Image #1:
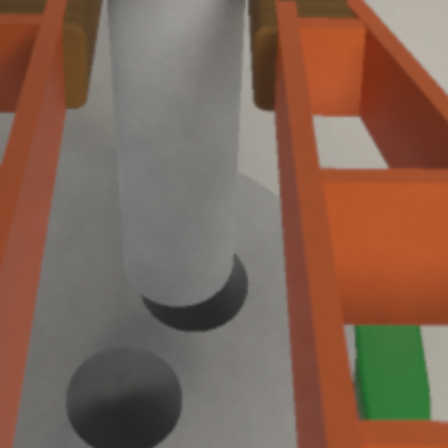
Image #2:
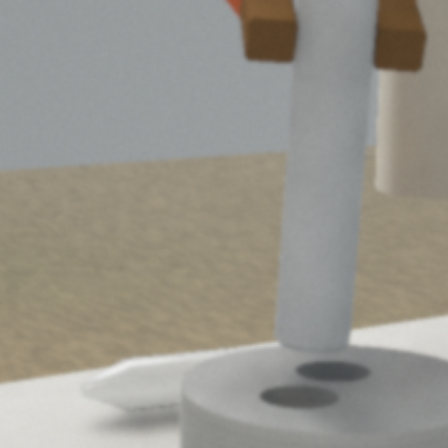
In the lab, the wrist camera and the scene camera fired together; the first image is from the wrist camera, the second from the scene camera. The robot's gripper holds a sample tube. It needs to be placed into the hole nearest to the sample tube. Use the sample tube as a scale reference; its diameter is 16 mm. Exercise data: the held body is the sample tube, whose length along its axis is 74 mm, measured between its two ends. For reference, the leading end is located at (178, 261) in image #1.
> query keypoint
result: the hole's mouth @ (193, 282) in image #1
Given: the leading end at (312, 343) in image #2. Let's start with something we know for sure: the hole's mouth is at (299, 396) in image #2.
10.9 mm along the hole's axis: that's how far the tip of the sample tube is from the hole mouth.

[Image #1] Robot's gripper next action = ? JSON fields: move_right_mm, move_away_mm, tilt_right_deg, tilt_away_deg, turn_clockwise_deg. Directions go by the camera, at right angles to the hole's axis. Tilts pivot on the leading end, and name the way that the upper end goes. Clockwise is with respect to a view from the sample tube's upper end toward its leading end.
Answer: {"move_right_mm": 2.5, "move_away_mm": 3.0, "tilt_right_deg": 2, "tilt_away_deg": -1, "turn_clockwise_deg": 0}
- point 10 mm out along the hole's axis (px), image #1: (196, 248)
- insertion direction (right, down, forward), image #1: [-0.06, 0.65, 0.75]
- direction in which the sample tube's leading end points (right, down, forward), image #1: [-0.02, 0.66, 0.75]
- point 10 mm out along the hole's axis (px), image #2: (301, 350)
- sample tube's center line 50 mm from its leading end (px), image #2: (329, 105)
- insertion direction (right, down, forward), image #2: [-0.05, 0.97, 0.25]
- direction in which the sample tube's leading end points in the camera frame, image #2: [-0.09, 0.96, 0.25]
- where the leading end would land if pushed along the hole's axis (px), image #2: (310, 392)
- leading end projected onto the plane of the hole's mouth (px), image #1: (176, 298)
